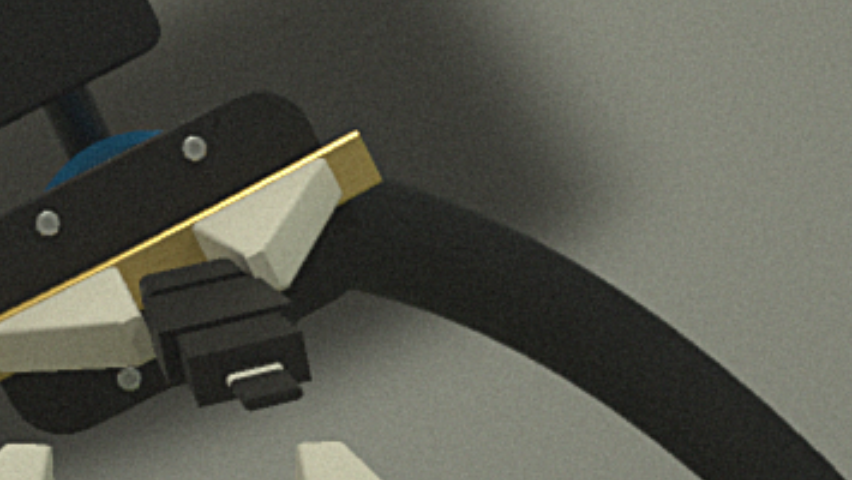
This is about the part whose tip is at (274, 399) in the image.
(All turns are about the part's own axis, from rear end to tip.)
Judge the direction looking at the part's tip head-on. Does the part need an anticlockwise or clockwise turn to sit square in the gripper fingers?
anticlockwise
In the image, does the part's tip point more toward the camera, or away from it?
toward
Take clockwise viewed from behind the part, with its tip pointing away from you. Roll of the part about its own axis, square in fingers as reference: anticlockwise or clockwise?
anticlockwise
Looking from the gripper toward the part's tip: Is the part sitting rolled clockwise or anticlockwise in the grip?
anticlockwise
